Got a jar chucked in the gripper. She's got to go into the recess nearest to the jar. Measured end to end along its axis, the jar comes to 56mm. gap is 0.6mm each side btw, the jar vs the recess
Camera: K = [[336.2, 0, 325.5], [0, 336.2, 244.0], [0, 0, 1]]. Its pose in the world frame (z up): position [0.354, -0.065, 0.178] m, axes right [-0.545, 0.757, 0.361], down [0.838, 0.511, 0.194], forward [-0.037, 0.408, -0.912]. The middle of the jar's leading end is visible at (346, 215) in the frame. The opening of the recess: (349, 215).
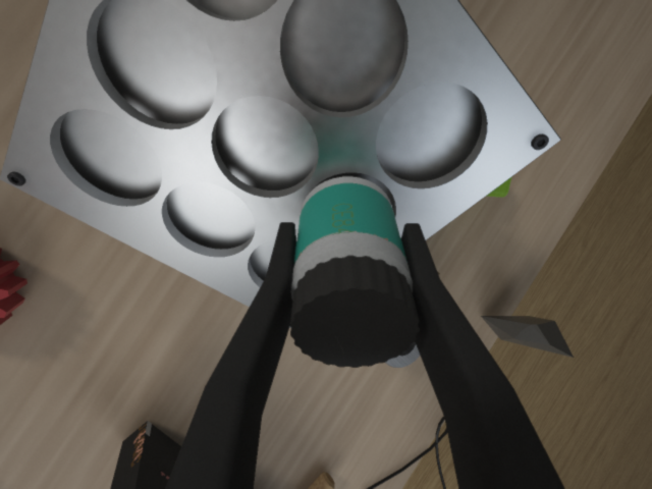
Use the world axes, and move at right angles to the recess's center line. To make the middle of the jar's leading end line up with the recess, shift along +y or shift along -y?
+y

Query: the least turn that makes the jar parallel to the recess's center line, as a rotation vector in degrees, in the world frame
[0, 0, 0]

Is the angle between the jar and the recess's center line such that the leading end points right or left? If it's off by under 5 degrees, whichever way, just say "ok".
ok

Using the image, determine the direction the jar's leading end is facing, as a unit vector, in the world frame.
[-0.56, 0.00, -0.83]

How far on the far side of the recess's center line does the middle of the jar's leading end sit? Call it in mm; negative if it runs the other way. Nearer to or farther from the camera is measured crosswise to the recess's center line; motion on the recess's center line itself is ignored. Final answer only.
-0.7

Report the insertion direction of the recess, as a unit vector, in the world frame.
[-0.56, 0.00, -0.83]
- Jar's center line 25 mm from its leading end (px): (348, 256)
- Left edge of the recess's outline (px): (303, 218)
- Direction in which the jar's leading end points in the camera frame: [0.01, -0.63, 0.78]
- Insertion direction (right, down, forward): [0.01, -0.63, 0.78]
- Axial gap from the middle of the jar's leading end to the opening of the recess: 1.3 mm
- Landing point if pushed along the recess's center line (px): (345, 213)
